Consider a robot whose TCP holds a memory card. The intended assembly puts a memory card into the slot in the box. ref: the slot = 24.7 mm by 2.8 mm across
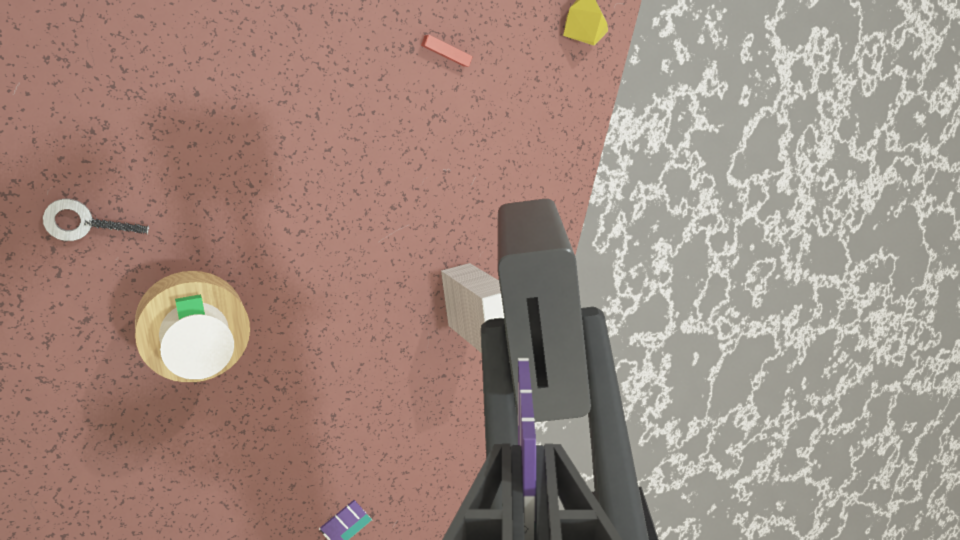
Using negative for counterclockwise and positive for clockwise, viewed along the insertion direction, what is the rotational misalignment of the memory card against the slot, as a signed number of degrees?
+7°
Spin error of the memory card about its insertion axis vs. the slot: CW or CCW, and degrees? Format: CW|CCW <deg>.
CW 7
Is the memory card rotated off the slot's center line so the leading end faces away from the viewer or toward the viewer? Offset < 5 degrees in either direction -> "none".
none
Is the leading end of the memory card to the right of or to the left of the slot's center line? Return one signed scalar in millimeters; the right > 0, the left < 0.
-5
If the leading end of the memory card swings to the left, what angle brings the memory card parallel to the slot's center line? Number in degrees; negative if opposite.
0
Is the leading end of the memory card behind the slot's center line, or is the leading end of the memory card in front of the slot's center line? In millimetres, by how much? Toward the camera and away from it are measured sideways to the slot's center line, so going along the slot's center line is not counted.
3 mm behind
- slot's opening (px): x=537, y=343
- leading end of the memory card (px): x=523, y=410
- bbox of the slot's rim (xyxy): [526, 296, 548, 388]
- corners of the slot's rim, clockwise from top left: x=526, y=298, x=537, y=296, x=548, y=387, x=537, y=388
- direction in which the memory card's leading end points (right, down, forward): [0.03, -0.29, 0.96]
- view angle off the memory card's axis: 28 degrees
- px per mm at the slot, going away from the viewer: 3.7
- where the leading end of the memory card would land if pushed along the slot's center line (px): x=519, y=354
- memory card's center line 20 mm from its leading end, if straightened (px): x=526, y=462
